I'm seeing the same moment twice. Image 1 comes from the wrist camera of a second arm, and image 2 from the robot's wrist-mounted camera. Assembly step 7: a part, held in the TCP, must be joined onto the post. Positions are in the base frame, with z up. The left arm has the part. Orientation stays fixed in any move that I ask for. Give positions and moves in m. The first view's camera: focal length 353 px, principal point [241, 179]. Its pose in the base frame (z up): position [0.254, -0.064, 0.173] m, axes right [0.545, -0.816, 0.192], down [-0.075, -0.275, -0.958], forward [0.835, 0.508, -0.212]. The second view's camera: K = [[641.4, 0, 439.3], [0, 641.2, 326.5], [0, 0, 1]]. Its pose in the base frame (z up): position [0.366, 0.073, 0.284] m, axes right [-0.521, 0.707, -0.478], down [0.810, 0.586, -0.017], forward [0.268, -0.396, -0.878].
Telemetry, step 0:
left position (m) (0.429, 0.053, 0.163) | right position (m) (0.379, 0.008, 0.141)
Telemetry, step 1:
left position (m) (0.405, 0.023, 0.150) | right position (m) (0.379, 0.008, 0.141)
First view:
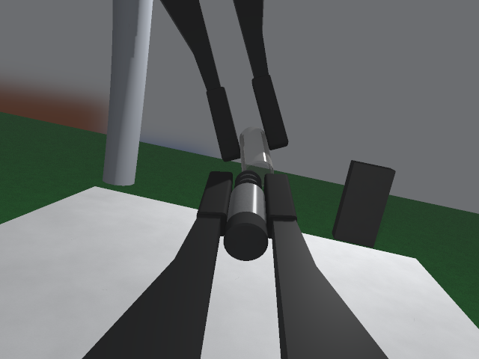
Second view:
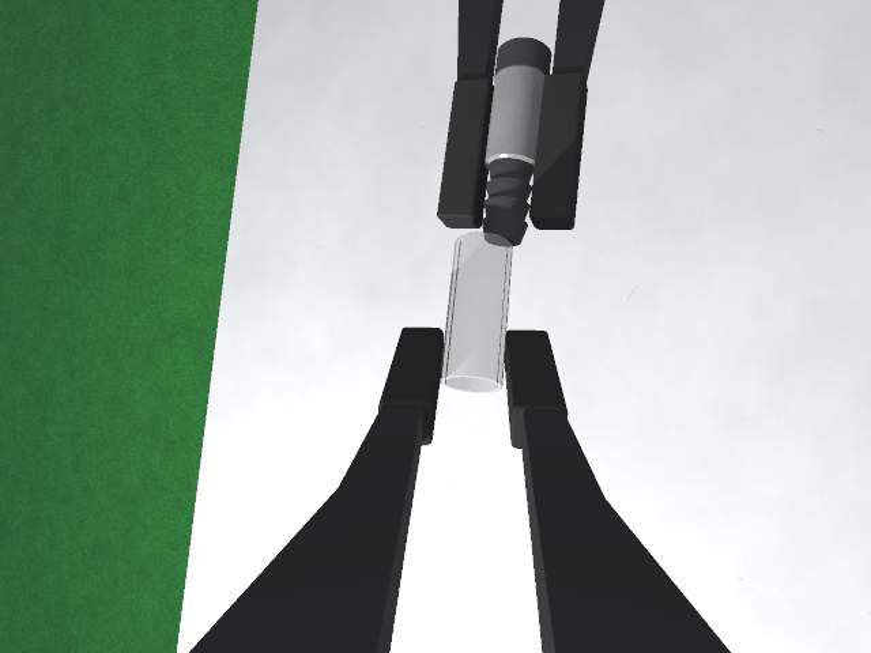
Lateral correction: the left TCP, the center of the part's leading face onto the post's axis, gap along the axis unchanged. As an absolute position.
(0.403, 0.026, 0.148)
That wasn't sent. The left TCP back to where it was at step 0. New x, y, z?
(0.429, 0.053, 0.163)
